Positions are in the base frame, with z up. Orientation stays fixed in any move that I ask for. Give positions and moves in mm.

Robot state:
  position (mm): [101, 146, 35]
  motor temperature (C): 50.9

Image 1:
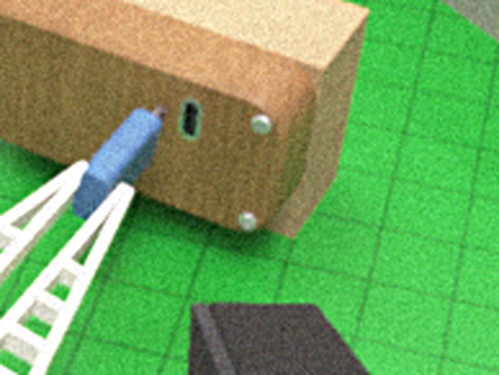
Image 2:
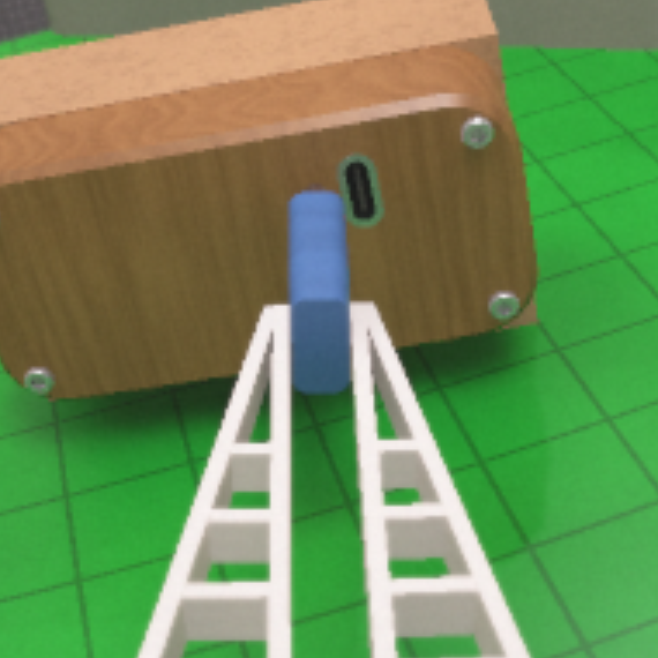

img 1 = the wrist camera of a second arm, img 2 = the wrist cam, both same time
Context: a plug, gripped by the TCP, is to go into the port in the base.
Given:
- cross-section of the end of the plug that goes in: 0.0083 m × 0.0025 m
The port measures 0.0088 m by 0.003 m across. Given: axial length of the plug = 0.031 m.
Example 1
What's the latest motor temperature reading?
50.9 C
